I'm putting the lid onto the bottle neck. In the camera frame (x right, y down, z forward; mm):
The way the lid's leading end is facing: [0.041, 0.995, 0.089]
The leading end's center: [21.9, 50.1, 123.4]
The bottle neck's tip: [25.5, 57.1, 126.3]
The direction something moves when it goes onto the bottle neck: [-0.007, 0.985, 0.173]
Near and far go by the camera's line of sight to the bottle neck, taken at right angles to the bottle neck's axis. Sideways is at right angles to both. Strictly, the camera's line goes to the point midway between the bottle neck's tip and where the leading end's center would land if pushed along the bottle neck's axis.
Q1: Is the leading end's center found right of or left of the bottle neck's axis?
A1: Left
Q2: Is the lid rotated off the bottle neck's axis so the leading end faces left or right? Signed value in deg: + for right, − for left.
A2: 4
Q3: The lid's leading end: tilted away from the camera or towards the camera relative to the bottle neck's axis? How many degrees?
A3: Towards, 4 degrees
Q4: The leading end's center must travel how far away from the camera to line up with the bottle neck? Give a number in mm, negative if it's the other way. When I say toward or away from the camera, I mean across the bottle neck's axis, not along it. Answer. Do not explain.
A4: 2.4
